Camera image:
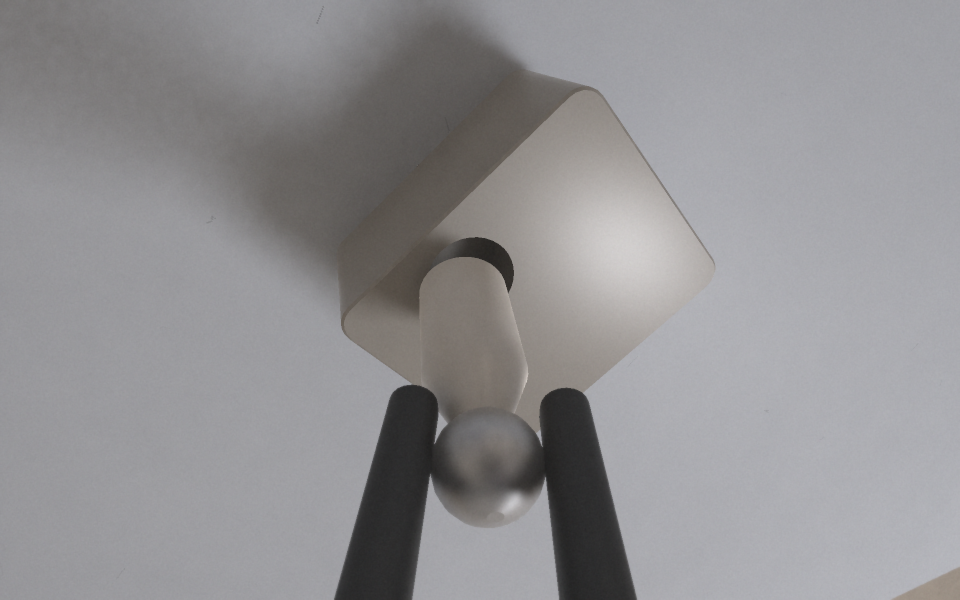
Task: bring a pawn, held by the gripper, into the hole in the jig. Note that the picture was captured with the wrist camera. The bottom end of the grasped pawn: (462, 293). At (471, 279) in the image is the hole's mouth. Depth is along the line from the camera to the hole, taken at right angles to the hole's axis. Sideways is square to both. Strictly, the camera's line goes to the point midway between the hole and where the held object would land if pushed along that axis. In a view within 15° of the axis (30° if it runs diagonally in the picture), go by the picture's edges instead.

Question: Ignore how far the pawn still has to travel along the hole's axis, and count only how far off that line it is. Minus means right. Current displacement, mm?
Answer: 3.2 mm
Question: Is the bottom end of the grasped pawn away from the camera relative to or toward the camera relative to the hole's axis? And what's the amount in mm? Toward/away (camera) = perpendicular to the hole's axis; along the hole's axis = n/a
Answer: away, 0.6 mm
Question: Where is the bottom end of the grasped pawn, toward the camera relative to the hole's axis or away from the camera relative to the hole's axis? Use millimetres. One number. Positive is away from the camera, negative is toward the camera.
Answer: 0.6
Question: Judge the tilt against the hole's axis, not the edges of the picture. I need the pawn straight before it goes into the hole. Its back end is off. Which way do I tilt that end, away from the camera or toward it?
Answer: Toward the camera.
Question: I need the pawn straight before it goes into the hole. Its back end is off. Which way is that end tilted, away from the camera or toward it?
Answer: Away from the camera.
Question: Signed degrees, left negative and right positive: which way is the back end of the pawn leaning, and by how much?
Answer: -11°
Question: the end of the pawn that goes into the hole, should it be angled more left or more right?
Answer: left
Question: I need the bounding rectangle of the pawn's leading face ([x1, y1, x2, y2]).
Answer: [421, 257, 503, 326]
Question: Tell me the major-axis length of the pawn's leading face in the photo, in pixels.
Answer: 82 px
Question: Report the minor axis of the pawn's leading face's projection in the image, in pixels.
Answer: 68 px
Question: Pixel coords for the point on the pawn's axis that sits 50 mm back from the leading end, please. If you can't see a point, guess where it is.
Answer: (490, 483)
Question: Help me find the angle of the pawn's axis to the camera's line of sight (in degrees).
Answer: 34°
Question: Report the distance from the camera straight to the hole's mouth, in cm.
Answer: 12.0 cm
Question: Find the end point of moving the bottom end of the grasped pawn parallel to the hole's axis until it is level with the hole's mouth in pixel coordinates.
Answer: (460, 288)
